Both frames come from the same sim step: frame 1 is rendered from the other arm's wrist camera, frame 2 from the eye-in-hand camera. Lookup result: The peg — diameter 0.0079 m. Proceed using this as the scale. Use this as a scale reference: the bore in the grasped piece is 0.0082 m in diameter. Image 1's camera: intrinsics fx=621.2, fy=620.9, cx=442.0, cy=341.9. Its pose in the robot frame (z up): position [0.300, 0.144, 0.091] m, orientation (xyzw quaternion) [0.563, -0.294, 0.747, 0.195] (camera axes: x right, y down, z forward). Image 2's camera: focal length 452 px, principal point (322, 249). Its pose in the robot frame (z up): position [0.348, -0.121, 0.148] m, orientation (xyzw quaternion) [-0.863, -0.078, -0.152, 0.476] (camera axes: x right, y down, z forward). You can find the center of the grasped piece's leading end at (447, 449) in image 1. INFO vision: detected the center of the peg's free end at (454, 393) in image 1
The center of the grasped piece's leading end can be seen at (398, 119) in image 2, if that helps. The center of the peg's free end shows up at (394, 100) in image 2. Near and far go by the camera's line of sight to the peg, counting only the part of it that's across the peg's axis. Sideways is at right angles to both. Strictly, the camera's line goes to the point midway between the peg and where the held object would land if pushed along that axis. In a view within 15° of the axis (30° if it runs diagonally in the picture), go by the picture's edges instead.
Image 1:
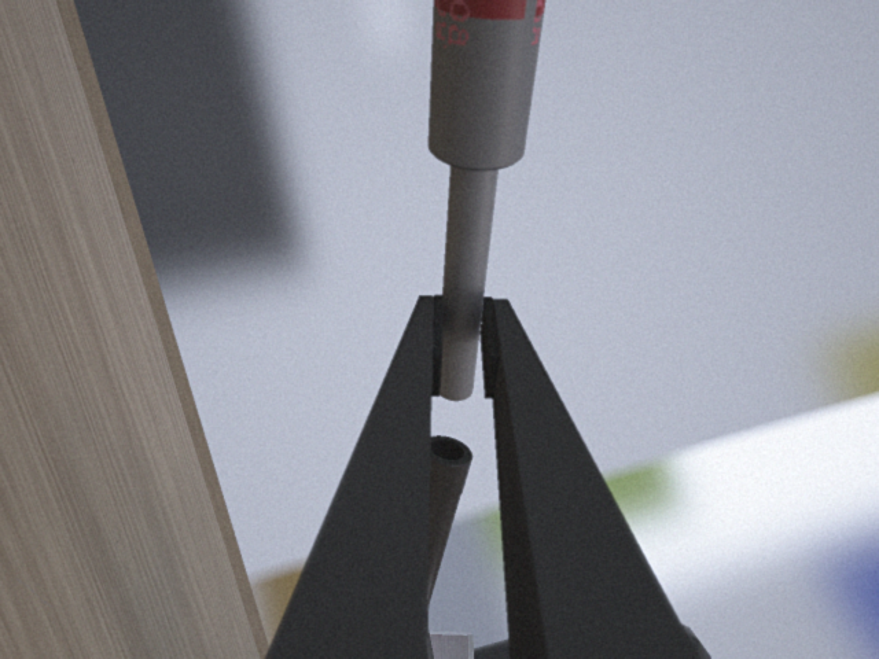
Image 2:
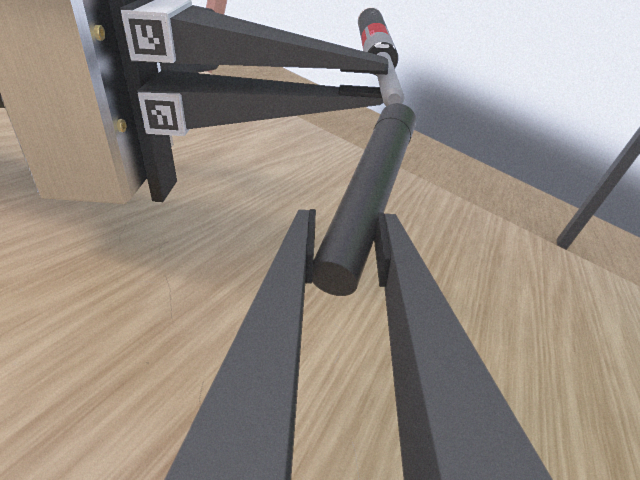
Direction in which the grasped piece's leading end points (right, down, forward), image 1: [0.22, -0.90, -0.37]
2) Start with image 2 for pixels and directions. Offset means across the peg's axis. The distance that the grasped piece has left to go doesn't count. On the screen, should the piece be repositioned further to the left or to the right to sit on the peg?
It should be repositioned further to the right.
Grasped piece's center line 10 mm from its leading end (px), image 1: (437, 484)
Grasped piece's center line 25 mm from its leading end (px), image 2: (380, 162)
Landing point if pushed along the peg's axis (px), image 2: (392, 101)
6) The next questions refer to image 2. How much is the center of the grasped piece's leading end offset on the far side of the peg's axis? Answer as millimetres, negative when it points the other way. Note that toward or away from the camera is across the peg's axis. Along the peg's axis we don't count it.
0.3
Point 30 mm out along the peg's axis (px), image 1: (446, 480)
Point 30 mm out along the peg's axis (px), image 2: (403, 132)
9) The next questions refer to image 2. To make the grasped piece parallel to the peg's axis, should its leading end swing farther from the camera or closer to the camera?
Farther
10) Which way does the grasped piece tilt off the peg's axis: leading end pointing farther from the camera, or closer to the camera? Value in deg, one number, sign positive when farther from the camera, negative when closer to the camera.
-3
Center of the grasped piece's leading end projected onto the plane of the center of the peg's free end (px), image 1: (451, 394)
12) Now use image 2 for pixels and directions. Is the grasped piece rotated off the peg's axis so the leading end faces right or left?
Right
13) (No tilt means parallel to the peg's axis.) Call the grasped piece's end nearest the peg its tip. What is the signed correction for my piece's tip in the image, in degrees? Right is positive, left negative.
-20°
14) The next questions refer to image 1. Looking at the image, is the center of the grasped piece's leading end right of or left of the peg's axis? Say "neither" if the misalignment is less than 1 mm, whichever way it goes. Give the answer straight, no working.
neither
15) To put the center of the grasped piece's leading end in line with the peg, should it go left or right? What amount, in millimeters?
0.5 mm right
